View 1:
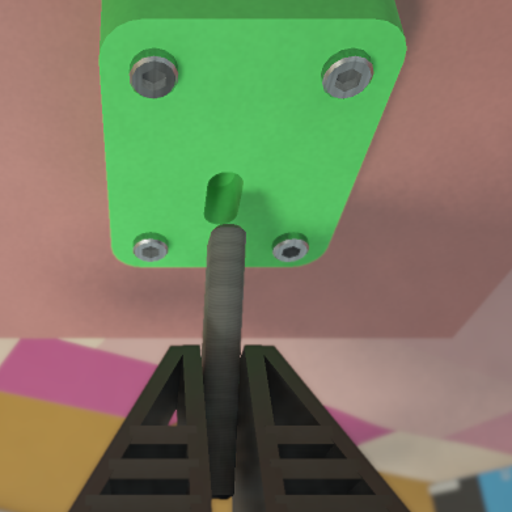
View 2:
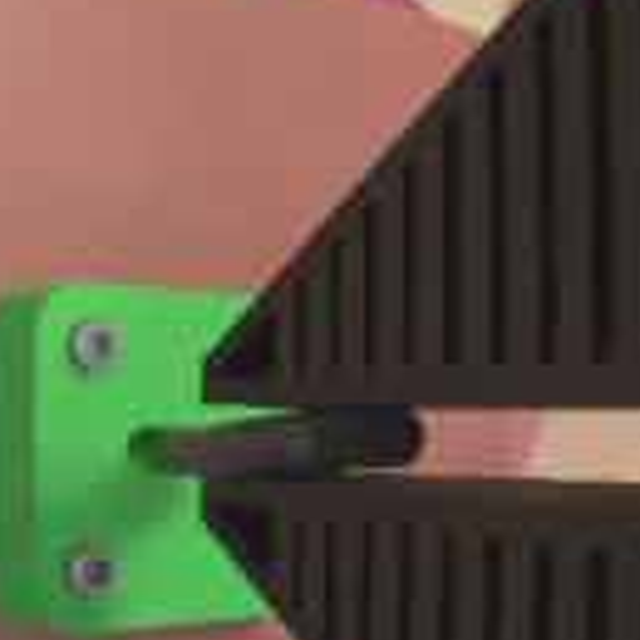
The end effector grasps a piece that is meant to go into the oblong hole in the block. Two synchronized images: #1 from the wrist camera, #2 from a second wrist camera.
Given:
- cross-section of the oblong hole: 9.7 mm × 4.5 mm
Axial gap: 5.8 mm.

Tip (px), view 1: (226, 234)
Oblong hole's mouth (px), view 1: (223, 199)
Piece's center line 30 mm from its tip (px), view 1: (214, 479)
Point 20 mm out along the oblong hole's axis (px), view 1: (232, 334)
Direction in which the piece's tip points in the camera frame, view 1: [0.06, -0.99, 0.10]
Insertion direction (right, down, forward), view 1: [0.00, -0.89, 0.45]
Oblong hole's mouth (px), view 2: (168, 451)
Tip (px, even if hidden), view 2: (210, 453)
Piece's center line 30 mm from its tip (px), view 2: (353, 437)
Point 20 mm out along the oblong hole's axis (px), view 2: (323, 457)
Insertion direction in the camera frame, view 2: [-0.66, -0.02, 0.75]
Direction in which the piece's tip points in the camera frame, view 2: [-0.35, 0.04, 0.94]
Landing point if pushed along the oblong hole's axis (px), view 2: (169, 452)
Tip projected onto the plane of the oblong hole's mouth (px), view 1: (223, 199)
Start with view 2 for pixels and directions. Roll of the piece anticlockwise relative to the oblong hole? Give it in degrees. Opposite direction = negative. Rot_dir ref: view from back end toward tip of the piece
0
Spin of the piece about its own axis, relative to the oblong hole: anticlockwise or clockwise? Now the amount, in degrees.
0°
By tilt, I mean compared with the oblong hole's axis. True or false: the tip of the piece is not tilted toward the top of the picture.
True
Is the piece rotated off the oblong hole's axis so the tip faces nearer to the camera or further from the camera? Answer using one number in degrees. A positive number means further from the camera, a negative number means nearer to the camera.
21
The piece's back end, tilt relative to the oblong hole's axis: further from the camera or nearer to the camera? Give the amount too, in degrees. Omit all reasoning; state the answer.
Nearer, 21°
